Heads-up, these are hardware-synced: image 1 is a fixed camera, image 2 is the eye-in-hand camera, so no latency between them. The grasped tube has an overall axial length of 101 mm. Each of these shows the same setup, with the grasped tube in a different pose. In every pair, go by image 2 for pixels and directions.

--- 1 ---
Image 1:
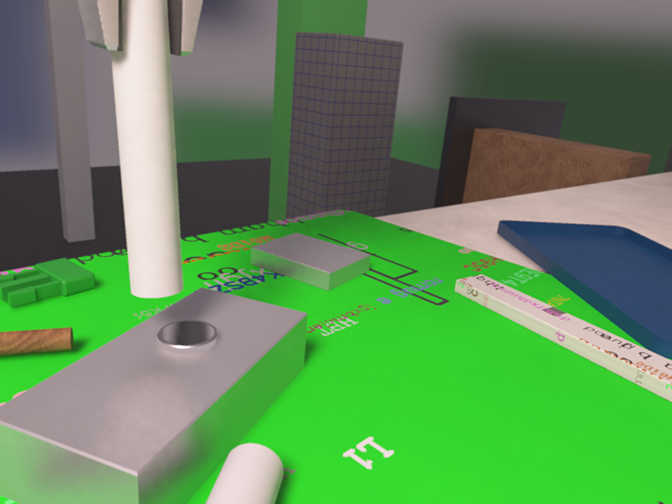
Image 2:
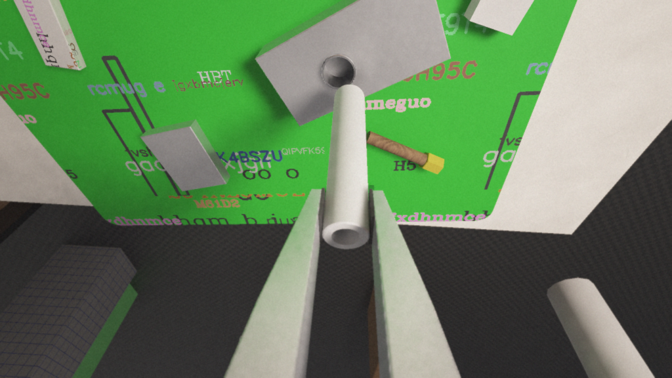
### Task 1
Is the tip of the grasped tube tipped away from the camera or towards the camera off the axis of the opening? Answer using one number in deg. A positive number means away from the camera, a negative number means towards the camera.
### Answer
-5

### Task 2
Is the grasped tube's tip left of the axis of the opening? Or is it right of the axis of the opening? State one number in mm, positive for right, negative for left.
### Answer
+7
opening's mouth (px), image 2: (338, 72)
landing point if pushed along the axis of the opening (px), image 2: (349, 87)

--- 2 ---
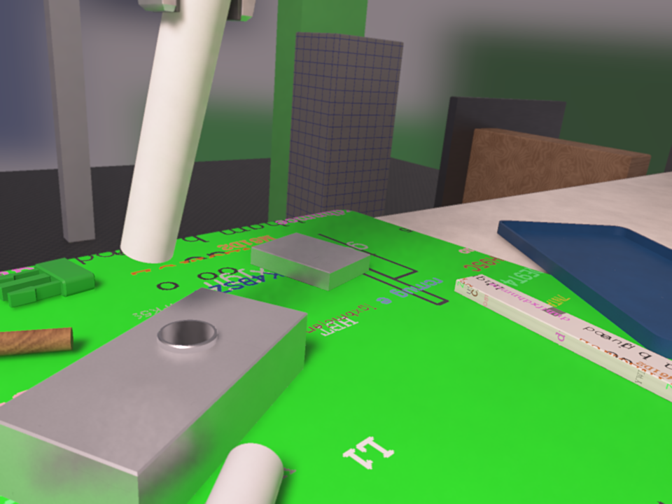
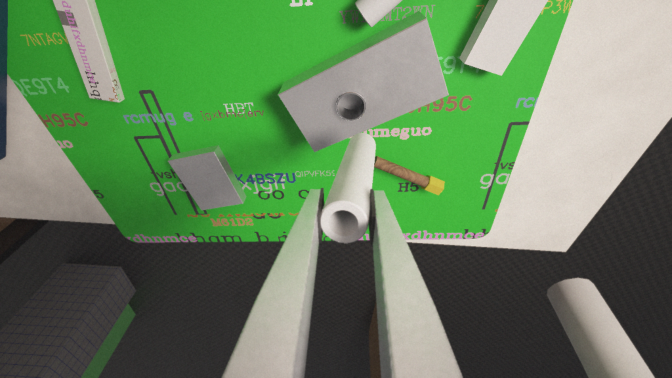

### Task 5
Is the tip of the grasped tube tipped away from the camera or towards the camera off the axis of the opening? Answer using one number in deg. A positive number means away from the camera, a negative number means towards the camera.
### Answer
+14

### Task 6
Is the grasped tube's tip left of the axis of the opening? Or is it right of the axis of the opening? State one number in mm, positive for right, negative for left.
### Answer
+7
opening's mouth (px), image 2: (350, 107)
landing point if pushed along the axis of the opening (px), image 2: (361, 126)
